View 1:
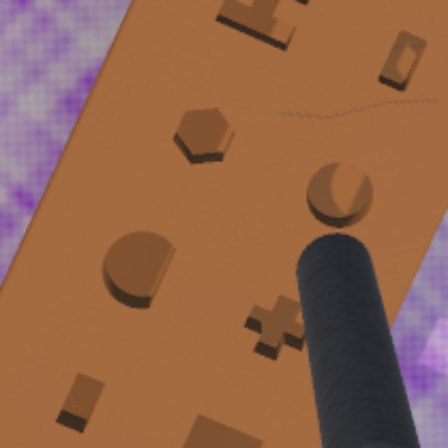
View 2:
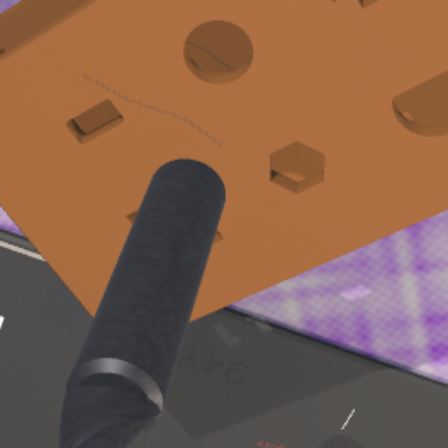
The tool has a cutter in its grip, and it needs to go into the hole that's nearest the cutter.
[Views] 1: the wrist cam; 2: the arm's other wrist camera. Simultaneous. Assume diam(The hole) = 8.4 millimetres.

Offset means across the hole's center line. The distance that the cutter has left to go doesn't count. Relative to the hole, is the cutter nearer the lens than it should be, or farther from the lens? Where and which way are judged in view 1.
Nearer

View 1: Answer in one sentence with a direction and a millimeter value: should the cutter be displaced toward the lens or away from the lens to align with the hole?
It should be displaced 3.6 mm away from the lens.

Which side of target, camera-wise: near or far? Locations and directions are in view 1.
Near.

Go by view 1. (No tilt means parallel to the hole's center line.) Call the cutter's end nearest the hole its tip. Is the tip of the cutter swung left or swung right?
It's swung left.

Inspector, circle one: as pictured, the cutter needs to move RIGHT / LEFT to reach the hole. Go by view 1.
Right

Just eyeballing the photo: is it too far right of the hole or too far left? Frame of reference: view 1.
It's too far left.
